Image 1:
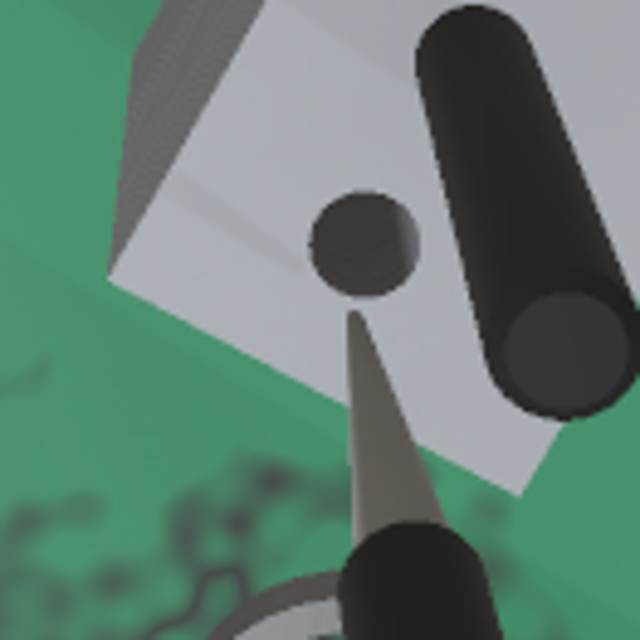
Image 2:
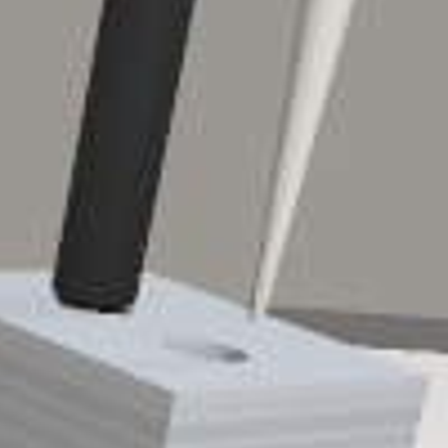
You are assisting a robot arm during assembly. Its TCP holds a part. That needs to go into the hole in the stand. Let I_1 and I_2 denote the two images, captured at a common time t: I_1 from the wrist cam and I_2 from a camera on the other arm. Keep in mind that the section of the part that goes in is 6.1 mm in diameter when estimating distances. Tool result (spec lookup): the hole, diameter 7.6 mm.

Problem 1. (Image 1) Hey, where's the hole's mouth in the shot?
(364, 245)
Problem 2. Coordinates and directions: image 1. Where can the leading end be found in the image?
(354, 318)
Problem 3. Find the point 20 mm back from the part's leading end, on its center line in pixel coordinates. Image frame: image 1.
(377, 426)
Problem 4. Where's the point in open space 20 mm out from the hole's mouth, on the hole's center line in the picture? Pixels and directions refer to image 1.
(379, 343)
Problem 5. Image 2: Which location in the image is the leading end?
(255, 321)
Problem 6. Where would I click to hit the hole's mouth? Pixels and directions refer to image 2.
(204, 349)
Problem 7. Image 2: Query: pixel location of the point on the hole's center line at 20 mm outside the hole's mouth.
(252, 122)
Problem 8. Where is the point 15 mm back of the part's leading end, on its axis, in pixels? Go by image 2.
(293, 148)
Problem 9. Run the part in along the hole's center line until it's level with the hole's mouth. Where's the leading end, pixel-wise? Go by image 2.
(246, 361)
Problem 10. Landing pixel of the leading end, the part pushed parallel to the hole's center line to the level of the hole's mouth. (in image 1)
(352, 301)
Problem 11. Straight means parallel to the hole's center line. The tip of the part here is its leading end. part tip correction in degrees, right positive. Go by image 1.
2
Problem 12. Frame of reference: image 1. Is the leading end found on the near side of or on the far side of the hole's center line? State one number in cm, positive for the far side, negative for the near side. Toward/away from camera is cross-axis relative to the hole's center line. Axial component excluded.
0.39
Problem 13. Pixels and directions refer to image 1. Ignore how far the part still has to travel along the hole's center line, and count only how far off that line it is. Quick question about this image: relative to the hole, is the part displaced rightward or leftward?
It's displaced leftward.
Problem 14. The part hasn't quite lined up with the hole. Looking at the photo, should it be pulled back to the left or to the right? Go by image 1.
It should be pulled back to the right.
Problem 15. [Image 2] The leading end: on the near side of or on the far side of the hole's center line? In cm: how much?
near side, 0.17 cm
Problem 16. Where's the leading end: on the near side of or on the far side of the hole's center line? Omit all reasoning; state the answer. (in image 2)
near side
